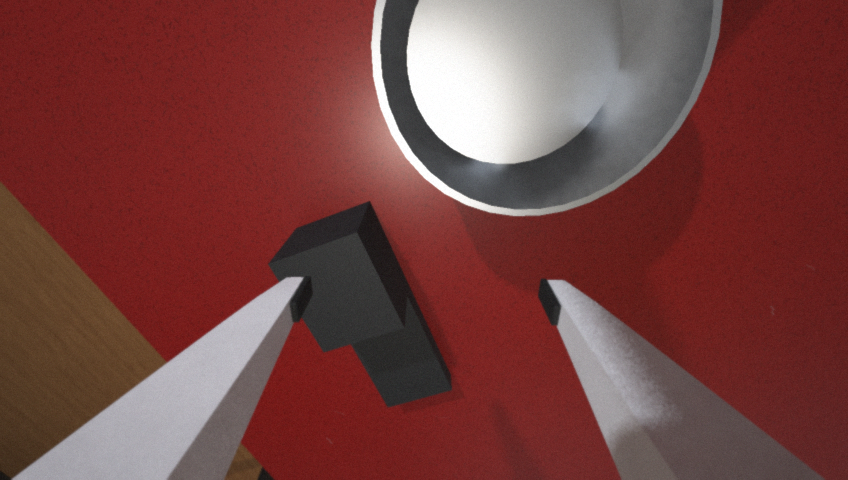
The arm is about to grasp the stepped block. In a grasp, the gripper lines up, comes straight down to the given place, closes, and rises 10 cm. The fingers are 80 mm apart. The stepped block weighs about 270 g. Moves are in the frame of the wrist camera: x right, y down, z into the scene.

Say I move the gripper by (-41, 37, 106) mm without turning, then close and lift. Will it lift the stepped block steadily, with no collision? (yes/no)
yes
